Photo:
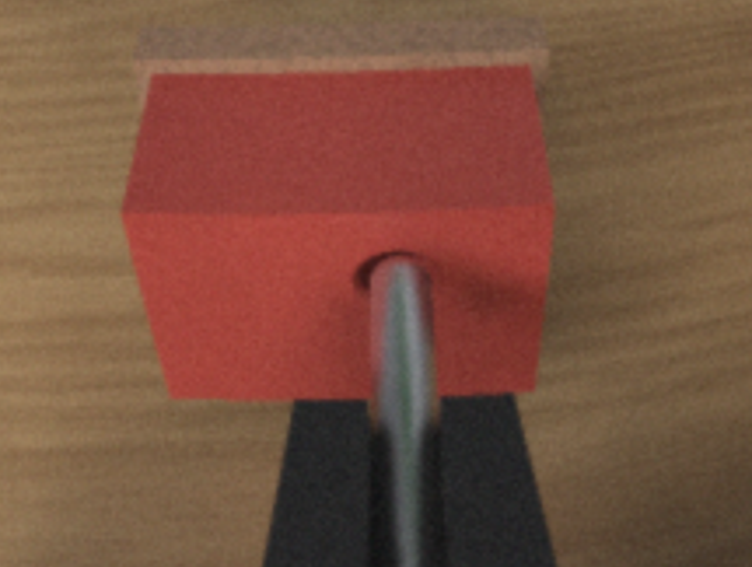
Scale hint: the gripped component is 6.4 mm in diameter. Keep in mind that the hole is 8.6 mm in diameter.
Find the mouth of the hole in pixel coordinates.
[398, 279]
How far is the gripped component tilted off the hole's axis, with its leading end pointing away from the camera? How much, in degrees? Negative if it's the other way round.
0
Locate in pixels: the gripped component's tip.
[400, 263]
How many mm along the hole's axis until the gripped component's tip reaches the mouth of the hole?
1.0 mm
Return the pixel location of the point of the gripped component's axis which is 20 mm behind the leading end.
[404, 418]
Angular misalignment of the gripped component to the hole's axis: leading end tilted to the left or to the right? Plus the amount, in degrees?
0 degrees
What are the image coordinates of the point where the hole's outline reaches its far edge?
[398, 303]
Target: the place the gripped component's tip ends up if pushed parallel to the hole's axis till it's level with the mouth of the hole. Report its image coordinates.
[400, 256]
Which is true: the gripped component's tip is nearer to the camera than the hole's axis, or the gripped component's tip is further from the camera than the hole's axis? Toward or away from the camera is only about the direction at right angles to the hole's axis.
Nearer
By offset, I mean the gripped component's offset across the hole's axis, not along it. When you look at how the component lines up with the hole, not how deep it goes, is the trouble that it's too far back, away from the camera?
No
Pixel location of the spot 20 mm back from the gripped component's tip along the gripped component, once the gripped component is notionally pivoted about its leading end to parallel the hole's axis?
[404, 418]
